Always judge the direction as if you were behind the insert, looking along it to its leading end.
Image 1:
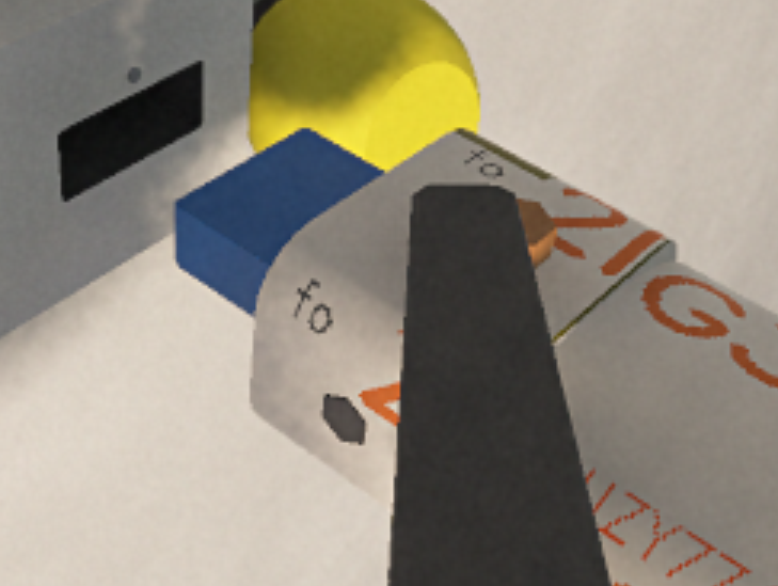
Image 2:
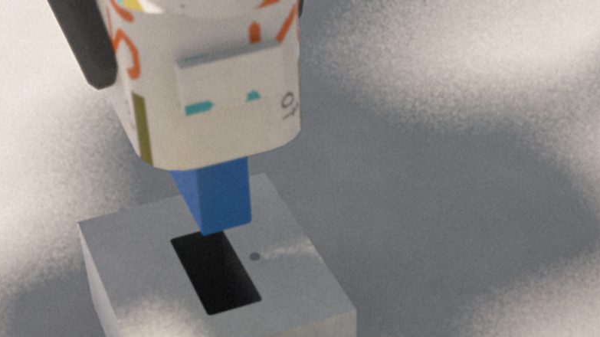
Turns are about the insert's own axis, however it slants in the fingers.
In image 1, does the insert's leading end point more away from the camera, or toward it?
away
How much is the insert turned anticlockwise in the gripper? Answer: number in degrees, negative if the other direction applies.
-7
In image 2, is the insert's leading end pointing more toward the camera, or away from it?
away
